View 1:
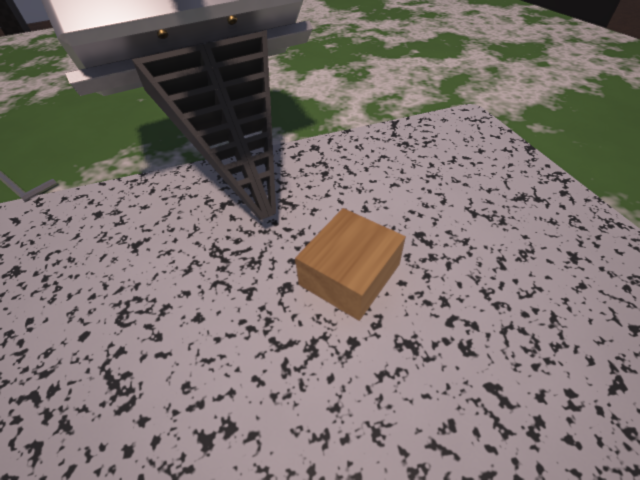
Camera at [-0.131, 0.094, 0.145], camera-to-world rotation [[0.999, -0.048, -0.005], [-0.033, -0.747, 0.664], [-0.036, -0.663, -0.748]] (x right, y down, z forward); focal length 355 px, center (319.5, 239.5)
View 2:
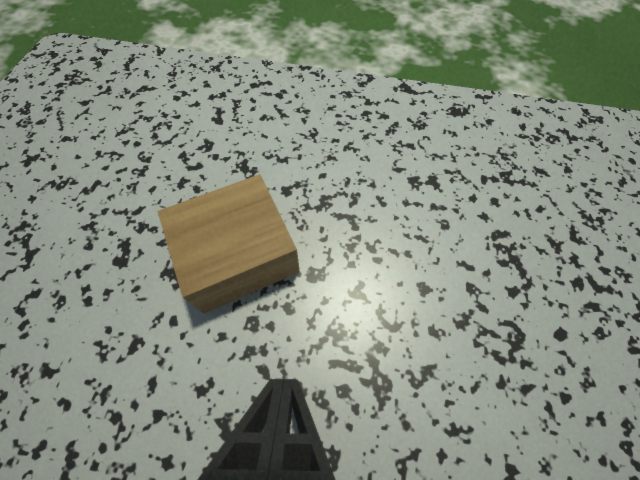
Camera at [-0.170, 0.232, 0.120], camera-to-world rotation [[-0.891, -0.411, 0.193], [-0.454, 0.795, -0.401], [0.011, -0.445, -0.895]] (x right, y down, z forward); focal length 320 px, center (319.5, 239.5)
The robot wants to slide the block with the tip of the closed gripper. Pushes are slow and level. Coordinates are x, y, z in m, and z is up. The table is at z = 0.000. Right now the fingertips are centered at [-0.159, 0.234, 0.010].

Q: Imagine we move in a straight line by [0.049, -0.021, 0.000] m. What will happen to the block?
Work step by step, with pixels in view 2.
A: The push goes from [284, 387] to [196, 266].
In view 2, it goes mostly up.
The center of mass is at [232, 243].
The push's line passes left of the center of mass.
Pushing up, left of the center of mass, turns it clockwise.
Answer: It slides, and turns clockwise by about 35° (seen from above).

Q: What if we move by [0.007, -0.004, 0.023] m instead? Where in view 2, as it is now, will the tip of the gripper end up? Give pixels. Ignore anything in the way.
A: [261, 357]

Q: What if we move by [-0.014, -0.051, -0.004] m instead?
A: [383, 275]

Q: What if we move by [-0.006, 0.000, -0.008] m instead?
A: [301, 397]
